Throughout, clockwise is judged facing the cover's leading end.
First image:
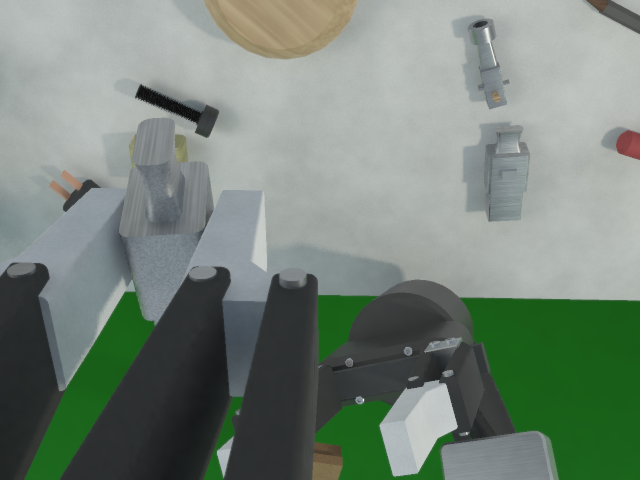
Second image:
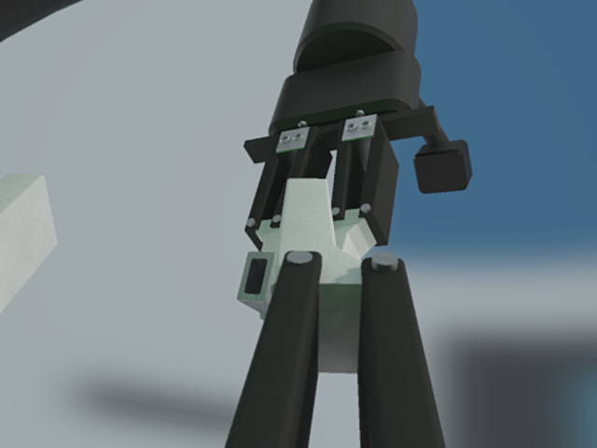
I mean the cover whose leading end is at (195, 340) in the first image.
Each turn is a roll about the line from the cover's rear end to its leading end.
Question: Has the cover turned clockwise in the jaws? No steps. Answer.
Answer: Yes
